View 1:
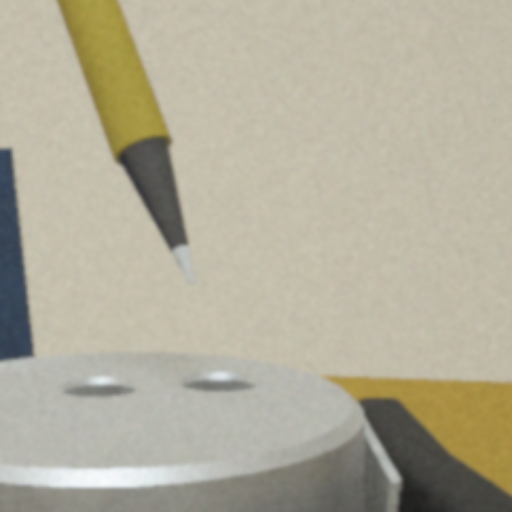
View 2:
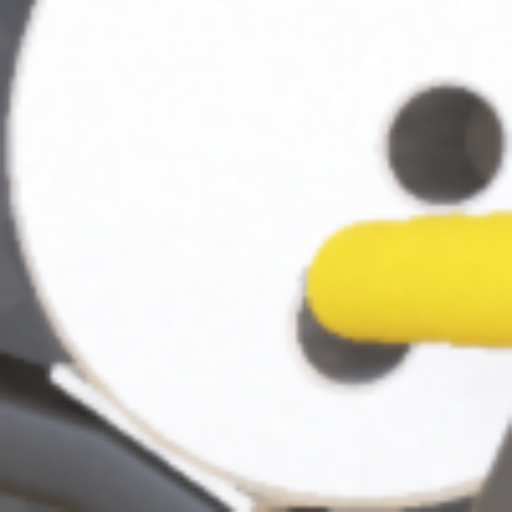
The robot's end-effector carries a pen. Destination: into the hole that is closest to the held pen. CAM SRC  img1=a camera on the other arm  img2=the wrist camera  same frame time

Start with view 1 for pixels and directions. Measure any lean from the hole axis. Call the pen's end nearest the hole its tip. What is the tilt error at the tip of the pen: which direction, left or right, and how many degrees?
Right, 19°
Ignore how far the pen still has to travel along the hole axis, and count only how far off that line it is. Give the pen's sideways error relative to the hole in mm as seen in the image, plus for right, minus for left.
-3 mm
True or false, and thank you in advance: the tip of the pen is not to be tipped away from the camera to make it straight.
False
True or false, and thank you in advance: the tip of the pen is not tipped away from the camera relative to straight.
True
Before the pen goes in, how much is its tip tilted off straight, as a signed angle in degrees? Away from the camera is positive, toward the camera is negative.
-21°
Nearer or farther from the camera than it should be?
nearer
